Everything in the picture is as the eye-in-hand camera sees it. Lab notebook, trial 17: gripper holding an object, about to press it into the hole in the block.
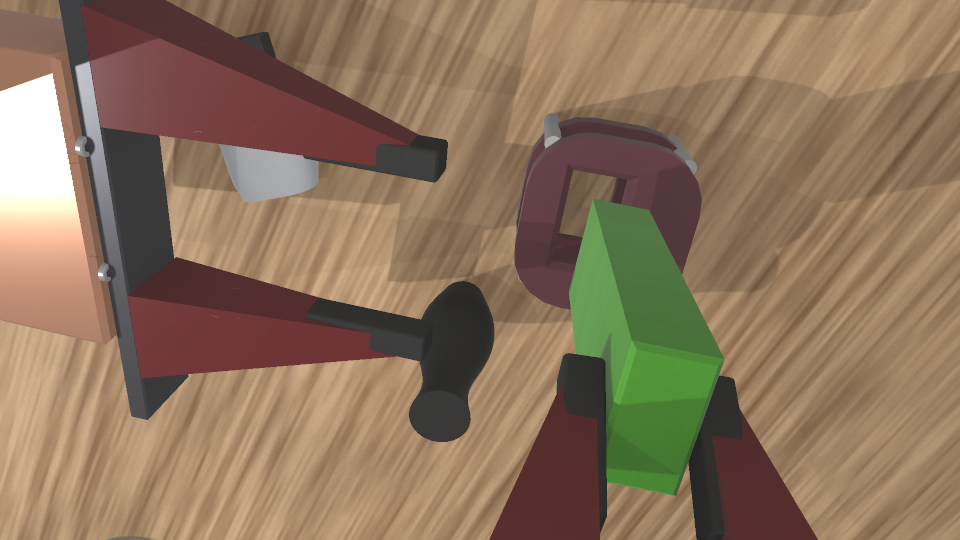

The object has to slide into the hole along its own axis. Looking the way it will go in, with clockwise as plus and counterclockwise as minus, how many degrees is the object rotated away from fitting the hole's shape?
+2°
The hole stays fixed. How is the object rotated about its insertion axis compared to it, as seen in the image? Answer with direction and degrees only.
clockwise 2 degrees
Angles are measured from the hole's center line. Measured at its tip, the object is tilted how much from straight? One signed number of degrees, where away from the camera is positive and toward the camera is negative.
+4°
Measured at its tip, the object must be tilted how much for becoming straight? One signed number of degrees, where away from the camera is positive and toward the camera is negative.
-4°
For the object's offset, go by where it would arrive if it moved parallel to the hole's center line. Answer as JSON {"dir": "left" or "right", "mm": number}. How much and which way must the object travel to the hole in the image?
{"dir": "left", "mm": 3}
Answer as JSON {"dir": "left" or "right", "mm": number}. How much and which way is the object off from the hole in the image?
{"dir": "right", "mm": 3}
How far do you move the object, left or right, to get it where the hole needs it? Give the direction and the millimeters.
3 mm left
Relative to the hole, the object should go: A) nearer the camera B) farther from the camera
A
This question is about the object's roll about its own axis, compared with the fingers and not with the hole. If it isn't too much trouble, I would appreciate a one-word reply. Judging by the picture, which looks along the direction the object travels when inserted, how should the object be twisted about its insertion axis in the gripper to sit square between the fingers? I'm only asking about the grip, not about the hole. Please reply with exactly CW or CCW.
CCW
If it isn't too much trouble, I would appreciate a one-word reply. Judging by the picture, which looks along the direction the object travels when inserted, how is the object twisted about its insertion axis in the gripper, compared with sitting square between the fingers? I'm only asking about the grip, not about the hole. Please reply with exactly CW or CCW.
CW
